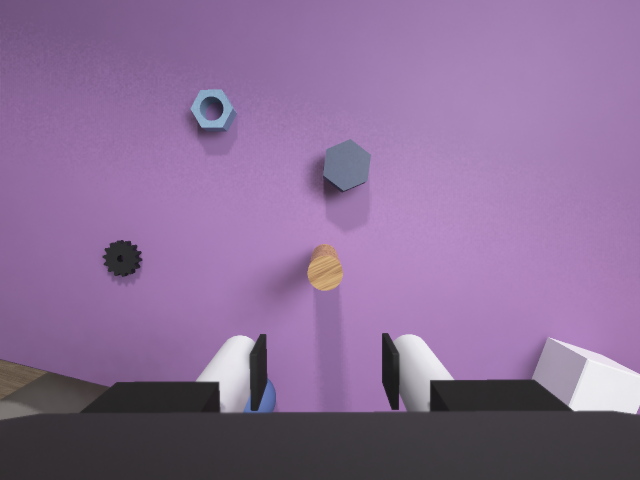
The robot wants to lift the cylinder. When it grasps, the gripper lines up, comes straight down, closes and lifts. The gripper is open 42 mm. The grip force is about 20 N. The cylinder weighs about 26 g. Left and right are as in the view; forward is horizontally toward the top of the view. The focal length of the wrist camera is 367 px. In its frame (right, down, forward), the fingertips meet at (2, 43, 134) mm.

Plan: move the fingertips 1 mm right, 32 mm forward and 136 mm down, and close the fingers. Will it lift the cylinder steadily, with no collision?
No.

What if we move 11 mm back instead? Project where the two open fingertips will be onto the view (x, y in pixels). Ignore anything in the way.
(267, 387) and (381, 386)

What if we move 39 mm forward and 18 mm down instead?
(272, 247) and (375, 246)
